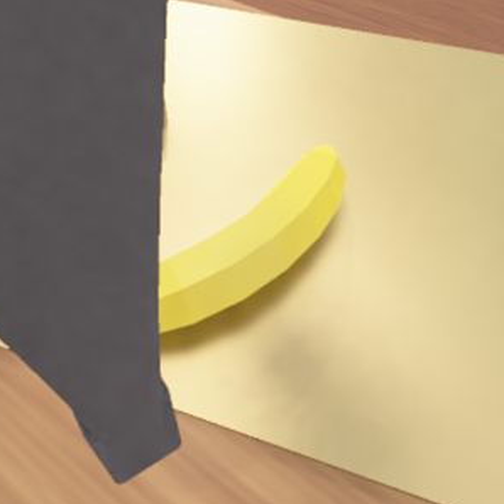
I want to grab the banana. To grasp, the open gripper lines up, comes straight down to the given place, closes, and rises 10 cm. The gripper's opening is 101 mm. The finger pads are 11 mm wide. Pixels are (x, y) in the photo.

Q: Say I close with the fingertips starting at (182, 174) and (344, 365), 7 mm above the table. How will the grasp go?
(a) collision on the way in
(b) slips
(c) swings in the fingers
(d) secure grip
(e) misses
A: d
